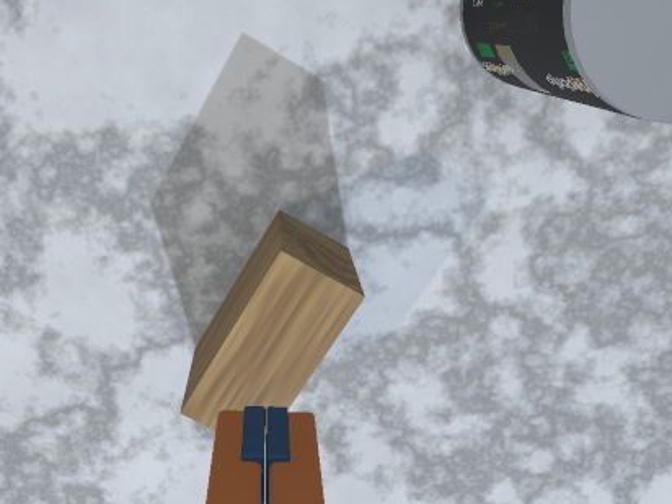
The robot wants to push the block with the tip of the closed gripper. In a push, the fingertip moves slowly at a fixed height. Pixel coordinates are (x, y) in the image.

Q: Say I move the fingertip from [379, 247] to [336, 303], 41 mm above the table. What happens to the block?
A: It slides, and turns clockwise by about 10° (seen from above).
